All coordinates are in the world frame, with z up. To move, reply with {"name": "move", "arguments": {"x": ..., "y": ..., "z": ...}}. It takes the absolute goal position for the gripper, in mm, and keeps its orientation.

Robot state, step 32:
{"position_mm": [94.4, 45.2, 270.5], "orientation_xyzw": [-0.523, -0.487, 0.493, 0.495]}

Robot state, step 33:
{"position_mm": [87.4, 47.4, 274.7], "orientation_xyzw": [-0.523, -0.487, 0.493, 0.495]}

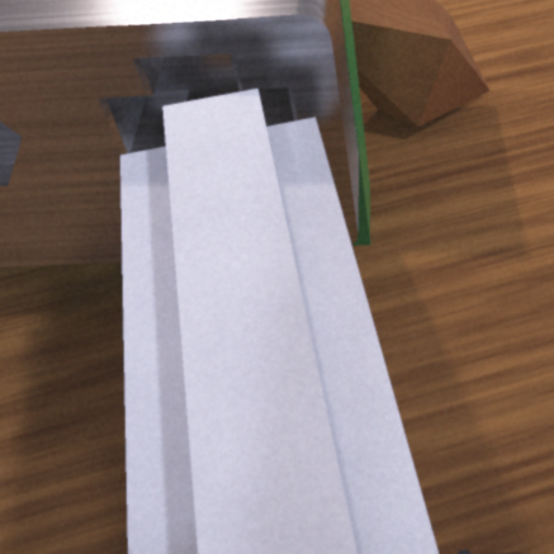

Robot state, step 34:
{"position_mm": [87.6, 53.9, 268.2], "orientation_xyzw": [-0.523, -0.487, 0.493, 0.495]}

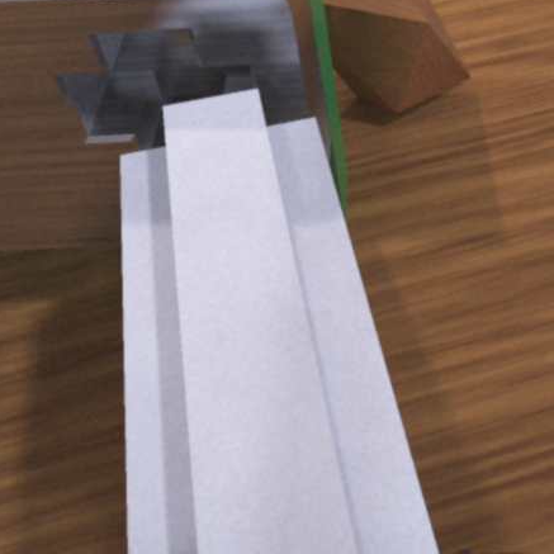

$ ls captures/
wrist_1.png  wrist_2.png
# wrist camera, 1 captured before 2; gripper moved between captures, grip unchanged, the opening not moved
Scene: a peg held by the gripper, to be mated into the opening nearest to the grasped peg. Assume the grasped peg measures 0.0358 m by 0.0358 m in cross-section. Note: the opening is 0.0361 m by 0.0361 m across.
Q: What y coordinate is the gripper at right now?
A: 53.9

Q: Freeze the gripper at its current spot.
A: {"name": "move", "arguments": {"x": 87.6, "y": 53.9, "z": 268.2}}

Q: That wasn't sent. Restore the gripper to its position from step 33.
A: {"name": "move", "arguments": {"x": 87.4, "y": 47.4, "z": 274.7}}
